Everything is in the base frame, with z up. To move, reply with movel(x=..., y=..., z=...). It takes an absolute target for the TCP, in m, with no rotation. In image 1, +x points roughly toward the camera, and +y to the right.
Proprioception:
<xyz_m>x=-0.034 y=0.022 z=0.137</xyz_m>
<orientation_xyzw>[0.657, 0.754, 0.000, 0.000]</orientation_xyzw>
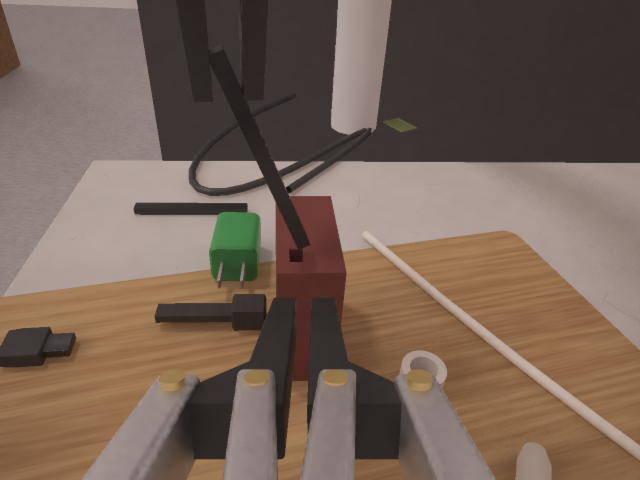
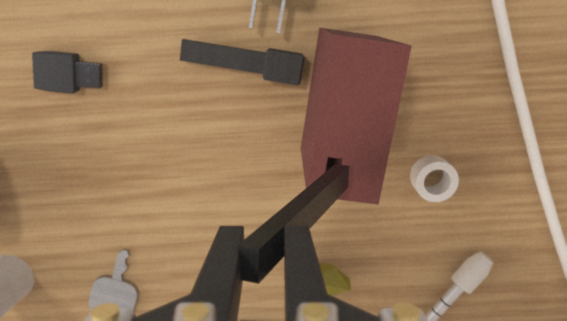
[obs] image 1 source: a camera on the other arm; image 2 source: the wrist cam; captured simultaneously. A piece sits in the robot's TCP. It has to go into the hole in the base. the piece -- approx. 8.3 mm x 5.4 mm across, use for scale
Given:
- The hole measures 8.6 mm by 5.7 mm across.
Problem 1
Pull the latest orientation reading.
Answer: [0.657, 0.754, 0.000, 0.000]

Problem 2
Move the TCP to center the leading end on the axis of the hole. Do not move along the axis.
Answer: movel(x=-0.034, y=0.020, z=0.137)

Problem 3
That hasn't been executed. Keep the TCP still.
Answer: movel(x=-0.034, y=0.022, z=0.137)
